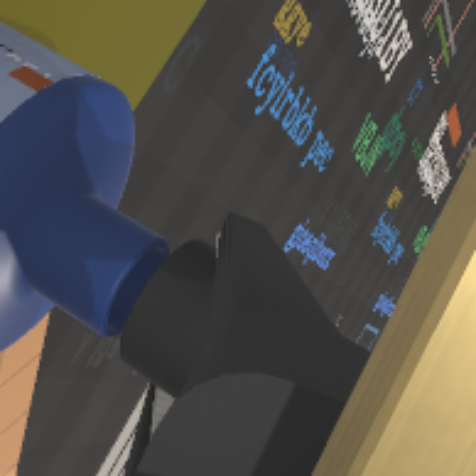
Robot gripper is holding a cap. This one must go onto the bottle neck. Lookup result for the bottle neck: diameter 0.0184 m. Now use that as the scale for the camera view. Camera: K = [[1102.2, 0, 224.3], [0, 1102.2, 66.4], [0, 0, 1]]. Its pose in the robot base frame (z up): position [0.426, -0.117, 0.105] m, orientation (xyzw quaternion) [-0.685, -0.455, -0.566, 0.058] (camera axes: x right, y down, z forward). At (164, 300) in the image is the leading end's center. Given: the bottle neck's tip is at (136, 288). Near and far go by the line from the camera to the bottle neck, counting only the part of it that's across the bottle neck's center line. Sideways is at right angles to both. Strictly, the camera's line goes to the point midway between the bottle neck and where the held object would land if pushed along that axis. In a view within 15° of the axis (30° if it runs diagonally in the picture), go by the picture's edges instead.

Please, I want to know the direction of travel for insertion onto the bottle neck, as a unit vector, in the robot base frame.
[0.00, 0.00, -1.00]

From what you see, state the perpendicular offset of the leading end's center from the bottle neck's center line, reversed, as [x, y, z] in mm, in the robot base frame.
[-1.3, -1.4, 0.0]

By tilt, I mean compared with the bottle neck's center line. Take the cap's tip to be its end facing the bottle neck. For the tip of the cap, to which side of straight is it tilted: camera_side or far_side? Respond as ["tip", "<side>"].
["tip", "far_side"]

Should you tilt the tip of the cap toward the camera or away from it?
toward

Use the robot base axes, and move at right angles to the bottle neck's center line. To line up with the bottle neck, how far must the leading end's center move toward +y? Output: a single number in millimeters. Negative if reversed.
-1

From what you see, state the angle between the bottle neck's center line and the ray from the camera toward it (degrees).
71

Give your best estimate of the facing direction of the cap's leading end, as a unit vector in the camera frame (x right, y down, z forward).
[-0.81, -0.44, 0.39]

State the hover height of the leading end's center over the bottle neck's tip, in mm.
5

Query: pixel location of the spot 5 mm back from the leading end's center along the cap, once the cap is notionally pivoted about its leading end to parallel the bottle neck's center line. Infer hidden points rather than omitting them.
(189, 316)

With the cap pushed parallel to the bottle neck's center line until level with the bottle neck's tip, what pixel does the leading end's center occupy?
(142, 286)
